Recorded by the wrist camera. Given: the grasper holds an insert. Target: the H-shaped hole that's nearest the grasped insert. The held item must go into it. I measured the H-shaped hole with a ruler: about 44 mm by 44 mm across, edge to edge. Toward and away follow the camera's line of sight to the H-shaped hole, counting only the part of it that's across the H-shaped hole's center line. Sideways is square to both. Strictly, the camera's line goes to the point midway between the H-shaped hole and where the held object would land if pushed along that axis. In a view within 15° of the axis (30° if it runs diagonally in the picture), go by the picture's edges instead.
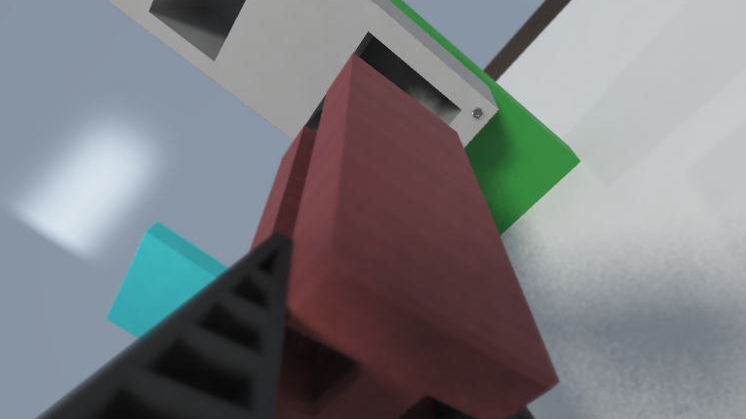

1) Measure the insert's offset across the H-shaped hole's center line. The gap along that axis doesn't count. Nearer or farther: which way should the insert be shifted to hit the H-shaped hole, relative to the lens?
Nearer
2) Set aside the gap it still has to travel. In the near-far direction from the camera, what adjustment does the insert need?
Move it nearer the camera.
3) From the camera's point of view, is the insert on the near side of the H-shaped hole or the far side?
The far side.
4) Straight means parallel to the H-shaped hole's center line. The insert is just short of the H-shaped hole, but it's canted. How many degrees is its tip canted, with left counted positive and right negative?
+10°
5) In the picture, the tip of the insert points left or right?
left
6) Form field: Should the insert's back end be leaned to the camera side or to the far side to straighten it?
The back end should be leaned 2° to the camera side.
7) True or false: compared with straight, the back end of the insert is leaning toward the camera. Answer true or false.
false
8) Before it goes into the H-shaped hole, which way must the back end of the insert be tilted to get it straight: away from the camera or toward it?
The back end must be tilted 2° toward the camera.
